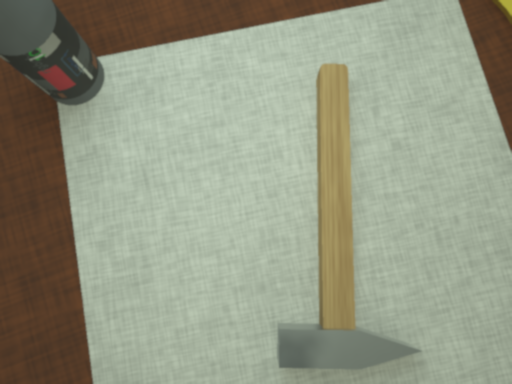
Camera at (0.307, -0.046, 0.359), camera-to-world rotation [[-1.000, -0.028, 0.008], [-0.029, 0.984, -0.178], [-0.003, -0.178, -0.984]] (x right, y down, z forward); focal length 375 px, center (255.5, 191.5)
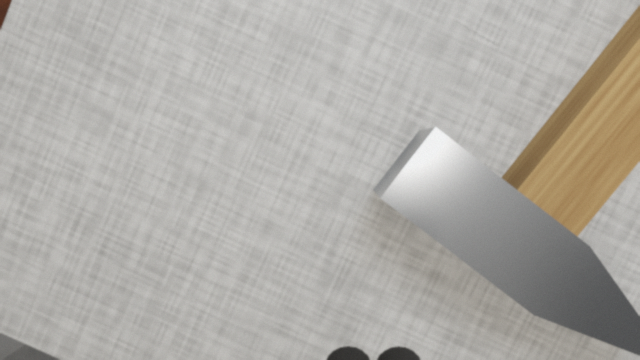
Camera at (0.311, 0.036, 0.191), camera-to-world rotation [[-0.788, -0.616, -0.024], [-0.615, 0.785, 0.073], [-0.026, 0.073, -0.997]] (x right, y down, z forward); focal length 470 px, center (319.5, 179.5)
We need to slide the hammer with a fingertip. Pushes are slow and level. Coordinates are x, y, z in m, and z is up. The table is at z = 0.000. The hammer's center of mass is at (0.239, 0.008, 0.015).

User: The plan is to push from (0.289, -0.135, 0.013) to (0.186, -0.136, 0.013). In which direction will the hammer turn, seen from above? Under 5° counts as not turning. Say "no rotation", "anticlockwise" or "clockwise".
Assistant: clockwise
